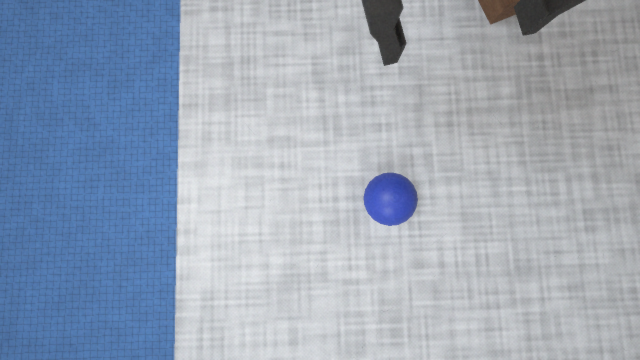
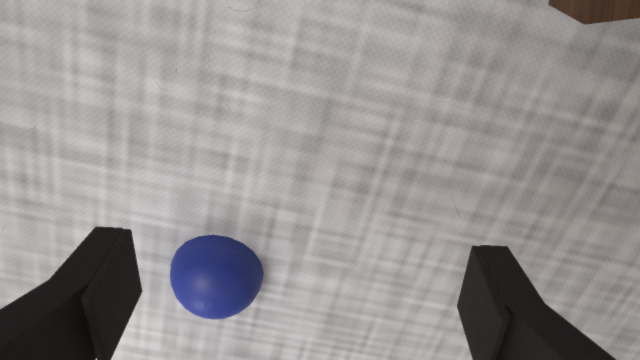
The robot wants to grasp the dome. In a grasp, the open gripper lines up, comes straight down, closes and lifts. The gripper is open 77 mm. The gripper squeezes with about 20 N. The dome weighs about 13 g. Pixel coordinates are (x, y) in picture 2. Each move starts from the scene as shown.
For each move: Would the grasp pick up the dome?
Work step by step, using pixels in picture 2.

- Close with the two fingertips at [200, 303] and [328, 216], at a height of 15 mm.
Way in: a finger hits the dome at [194, 309].
Answer: No.

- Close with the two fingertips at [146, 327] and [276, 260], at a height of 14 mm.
Way in: clear.
The fingers overlap it by 8 mm from their tips.
They meet a corner or a slope.
That's too steep for friction to hold.
Answer: No.

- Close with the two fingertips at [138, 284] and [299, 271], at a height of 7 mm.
Way in: clear.
The fingers overlap it by 16 mm from their tips.
Width at the pads: 41 mm
Once gripped, the pads press on it about 20° from head-on.
Weight: about 13 g
Center of mass: [214, 283], 2 mm horizontally from the middle of where it's gripped
The pads can hold that.
Answer: Yes.
